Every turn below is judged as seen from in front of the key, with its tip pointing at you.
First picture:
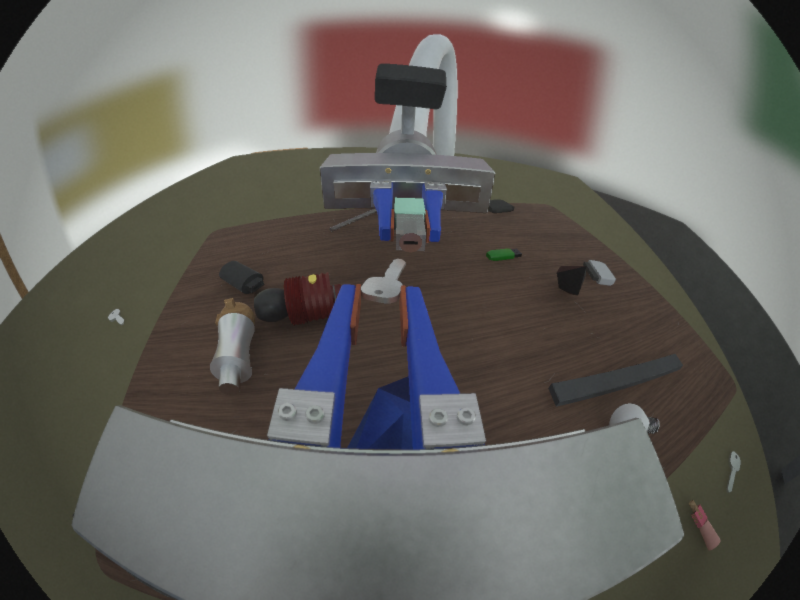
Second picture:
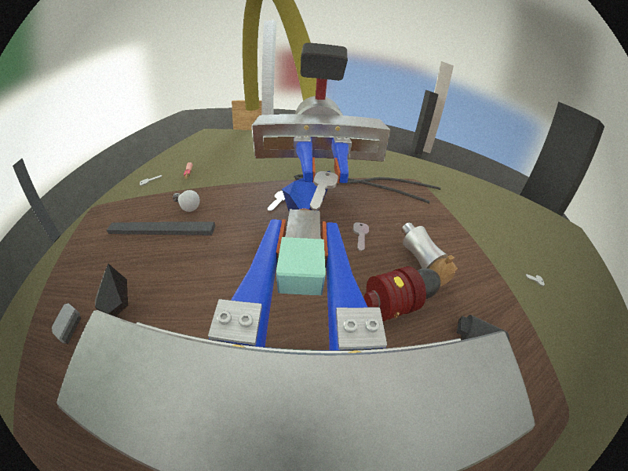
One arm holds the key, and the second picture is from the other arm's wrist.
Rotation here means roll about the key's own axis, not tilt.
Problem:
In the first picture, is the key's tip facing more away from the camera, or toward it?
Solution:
Away
